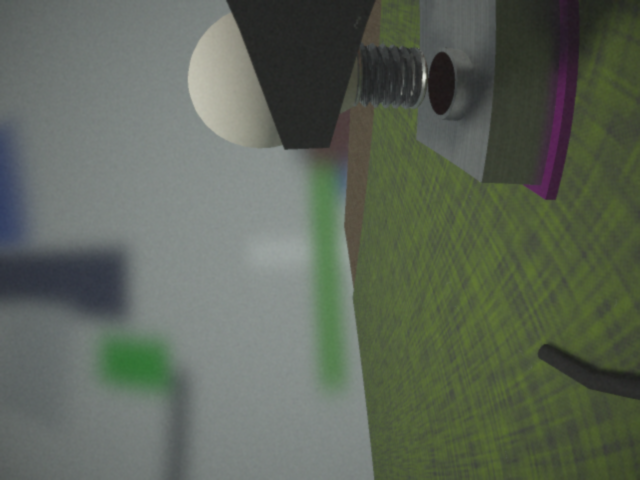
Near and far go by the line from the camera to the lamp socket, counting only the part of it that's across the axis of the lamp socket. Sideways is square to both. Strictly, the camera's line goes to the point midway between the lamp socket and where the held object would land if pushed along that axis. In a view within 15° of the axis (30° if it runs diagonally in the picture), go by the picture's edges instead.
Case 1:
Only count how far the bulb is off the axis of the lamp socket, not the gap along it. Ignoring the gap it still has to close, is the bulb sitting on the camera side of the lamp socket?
No

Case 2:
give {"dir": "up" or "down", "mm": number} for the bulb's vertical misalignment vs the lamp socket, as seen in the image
{"dir": "up", "mm": 0.9}

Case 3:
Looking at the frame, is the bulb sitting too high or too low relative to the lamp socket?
Too high

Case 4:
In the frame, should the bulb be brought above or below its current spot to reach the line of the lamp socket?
Below
